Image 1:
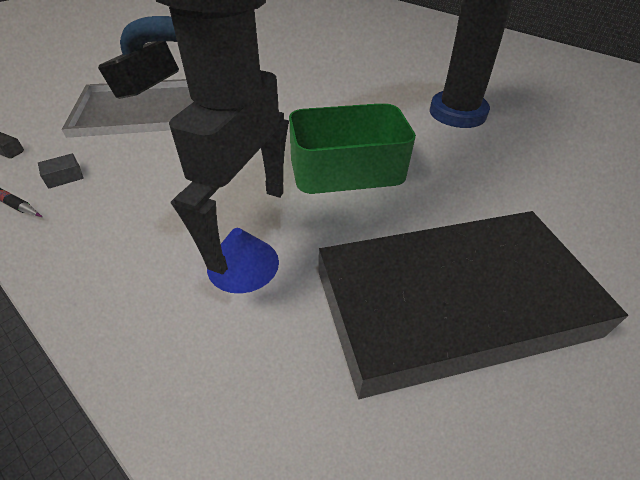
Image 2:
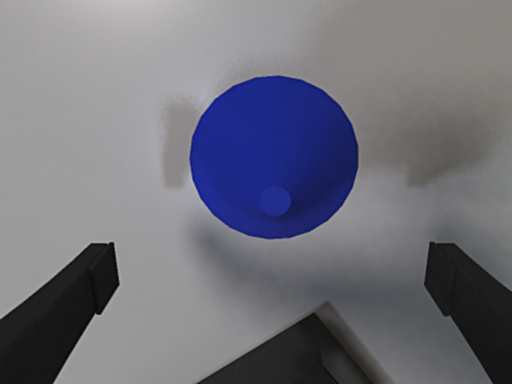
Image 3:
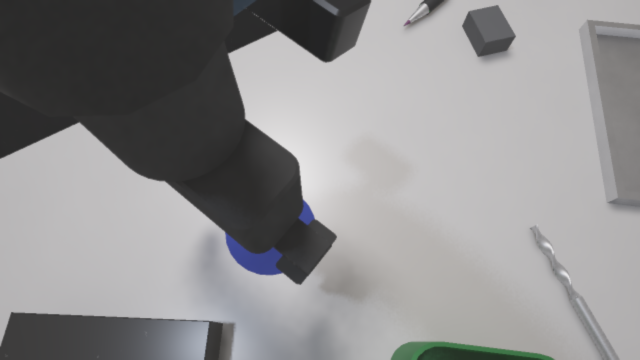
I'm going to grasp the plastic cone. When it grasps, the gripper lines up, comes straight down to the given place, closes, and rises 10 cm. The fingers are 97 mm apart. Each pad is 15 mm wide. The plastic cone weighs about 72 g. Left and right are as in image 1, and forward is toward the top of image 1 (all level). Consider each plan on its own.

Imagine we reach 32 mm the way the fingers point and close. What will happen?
It slips out of the fingers as they lift.

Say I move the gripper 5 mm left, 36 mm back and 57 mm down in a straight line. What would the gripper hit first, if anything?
The plastic cone

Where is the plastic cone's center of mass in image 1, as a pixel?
(241, 255)

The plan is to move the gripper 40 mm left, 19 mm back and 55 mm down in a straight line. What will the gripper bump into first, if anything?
The plastic cone
